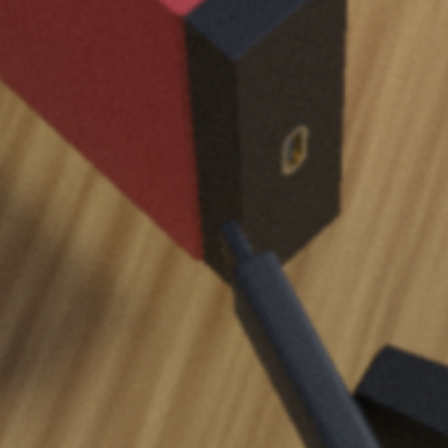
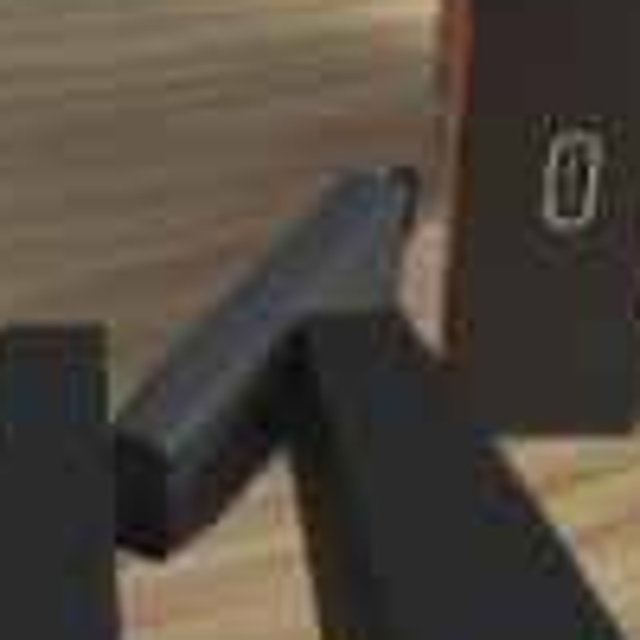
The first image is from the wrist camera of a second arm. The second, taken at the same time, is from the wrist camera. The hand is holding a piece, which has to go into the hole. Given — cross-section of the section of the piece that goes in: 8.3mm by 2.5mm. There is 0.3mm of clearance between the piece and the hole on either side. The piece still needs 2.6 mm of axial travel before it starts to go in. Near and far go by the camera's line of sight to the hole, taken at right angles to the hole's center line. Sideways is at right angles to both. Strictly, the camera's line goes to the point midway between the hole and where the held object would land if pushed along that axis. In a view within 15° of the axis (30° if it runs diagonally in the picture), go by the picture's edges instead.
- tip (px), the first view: x=228, y=235
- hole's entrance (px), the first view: x=294, y=150
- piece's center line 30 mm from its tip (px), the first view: x=333, y=433
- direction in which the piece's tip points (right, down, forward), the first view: [-0.44, -0.74, 0.50]
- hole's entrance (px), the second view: x=571, y=181
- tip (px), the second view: x=405, y=201
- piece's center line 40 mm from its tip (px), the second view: x=171, y=462
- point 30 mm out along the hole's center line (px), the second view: x=587, y=388
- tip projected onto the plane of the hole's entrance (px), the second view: x=406, y=186
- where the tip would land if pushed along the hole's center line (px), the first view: x=214, y=222
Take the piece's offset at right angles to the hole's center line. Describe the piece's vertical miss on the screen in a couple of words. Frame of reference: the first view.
Too far down
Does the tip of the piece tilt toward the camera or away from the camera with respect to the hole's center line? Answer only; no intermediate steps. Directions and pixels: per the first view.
away
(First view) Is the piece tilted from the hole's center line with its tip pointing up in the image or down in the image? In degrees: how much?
up, 17 degrees
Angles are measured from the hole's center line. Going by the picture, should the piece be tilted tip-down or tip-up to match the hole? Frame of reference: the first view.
tip-down
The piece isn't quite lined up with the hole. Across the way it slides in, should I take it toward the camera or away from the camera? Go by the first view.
away
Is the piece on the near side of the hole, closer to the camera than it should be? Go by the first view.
Yes
